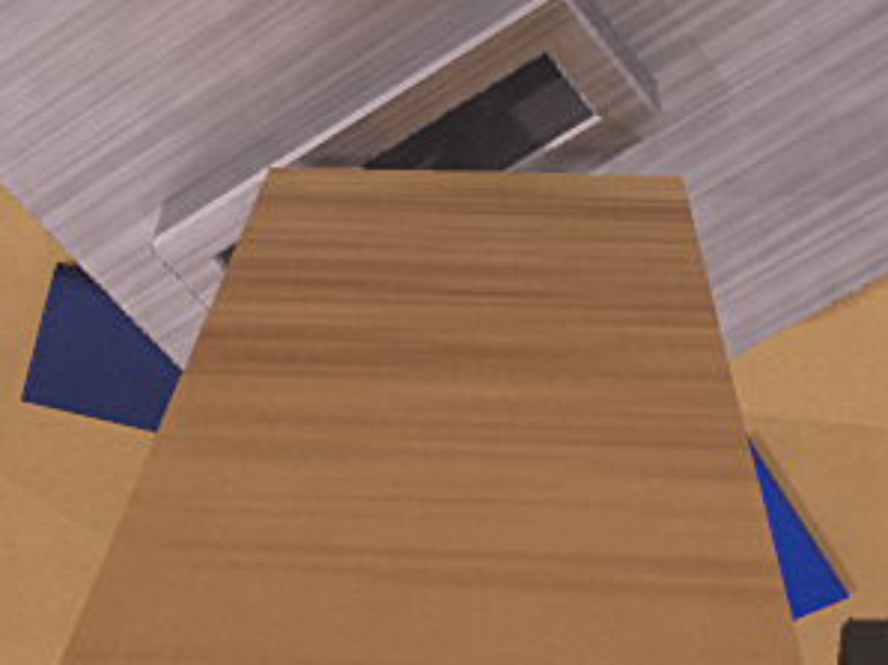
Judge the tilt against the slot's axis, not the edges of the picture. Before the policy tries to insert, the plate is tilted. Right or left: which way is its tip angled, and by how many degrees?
Right, 3 degrees
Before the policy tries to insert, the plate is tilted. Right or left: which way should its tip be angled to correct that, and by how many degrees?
Left, 3 degrees
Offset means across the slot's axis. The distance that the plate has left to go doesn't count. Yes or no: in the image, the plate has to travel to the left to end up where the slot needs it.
Yes
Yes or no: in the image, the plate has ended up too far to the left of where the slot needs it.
No
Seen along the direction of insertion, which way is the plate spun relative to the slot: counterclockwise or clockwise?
It's spun clockwise.
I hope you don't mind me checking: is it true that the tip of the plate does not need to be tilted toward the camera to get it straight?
No
